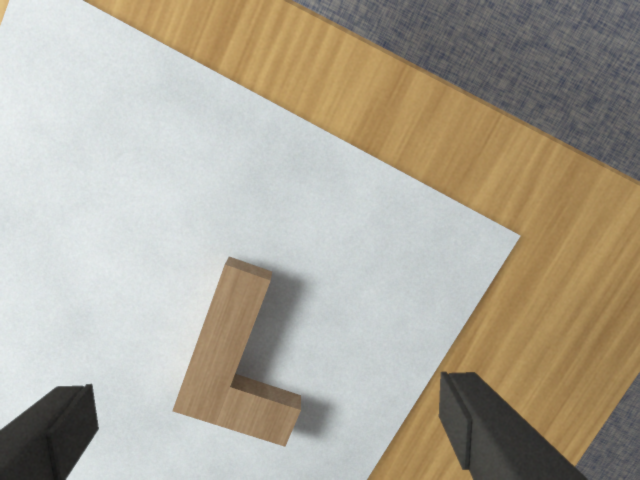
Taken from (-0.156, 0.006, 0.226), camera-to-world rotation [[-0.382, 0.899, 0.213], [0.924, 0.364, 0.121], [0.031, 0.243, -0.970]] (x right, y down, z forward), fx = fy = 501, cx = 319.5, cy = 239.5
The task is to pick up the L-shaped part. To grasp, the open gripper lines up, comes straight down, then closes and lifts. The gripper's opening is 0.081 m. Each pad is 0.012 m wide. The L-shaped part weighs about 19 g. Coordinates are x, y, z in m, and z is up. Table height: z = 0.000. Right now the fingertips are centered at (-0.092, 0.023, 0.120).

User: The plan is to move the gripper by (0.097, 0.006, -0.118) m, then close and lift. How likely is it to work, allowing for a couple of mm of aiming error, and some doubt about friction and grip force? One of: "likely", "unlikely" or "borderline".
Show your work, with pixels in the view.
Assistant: Open fingertips: (146, 436) and (307, 430)
Their height above the table: 0.002 m
Way in: clear.
The fingers overlap it by 0.011 m from their tips.
They meet a corner or a slope.
That's too steep for friction to hold.
Answer: unlikely

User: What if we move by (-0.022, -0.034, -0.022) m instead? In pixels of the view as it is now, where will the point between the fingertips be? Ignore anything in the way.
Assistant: (183, 242)

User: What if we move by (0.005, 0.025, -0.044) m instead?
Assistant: (343, 364)

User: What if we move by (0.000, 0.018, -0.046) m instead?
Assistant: (330, 341)

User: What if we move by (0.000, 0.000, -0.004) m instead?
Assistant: (270, 391)

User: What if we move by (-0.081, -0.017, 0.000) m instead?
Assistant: (336, 31)

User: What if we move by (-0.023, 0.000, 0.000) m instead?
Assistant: (305, 317)

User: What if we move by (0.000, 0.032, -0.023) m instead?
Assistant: (377, 391)

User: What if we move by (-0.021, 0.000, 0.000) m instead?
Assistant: (302, 322)
